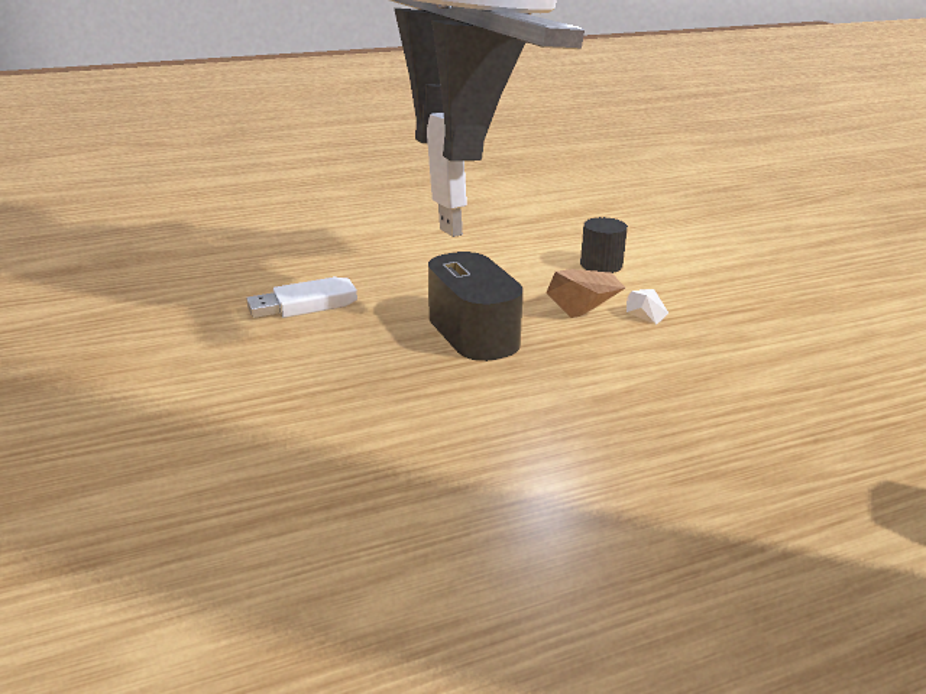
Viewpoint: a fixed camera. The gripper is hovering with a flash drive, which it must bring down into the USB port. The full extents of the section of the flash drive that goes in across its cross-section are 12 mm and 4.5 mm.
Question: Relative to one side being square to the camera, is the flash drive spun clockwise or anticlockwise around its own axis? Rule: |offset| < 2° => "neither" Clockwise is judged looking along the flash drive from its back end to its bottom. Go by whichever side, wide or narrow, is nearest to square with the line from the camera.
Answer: anticlockwise
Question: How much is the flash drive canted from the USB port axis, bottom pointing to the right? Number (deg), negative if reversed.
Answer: 4
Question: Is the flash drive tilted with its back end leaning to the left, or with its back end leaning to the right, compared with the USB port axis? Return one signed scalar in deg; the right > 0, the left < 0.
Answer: -4
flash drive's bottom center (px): x=451, y=232
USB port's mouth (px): x=456, y=269
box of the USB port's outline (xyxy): [444, 262, 469, 276]
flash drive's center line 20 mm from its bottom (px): x=447, y=183
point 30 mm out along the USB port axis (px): x=456, y=198
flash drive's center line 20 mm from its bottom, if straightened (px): x=451, y=184
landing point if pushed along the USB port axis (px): x=451, y=267
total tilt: 6°
